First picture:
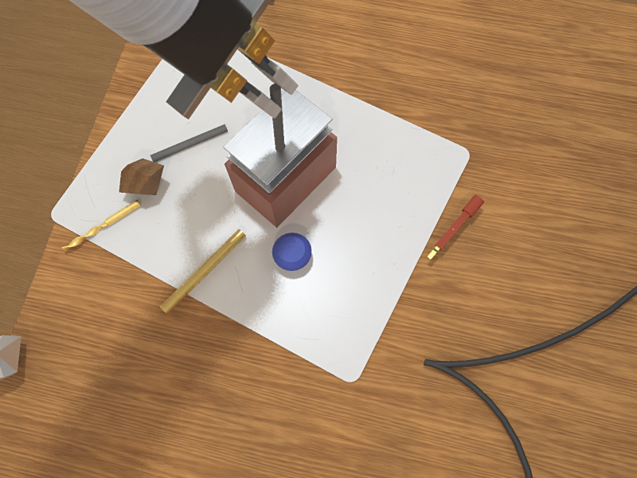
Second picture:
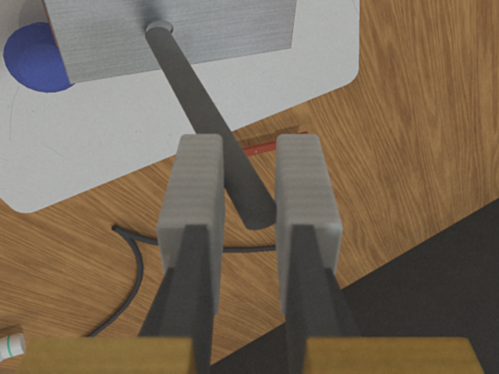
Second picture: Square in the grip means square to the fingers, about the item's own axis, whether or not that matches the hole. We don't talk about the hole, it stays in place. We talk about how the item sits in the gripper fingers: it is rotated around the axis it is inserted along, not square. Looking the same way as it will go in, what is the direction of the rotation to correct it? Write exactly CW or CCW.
CCW
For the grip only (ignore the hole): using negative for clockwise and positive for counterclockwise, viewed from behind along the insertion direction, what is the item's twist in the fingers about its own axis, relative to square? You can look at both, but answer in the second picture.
-12.2°
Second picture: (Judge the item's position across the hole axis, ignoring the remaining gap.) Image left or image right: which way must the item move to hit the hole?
Image right
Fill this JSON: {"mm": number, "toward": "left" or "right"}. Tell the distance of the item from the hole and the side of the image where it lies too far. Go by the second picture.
{"mm": 1.3, "toward": "left"}
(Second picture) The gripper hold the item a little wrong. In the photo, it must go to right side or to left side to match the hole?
Right side
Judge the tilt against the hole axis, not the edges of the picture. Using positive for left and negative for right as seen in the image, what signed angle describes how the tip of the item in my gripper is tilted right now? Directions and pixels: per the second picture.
3.1°
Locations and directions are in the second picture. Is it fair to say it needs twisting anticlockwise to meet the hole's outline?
Yes
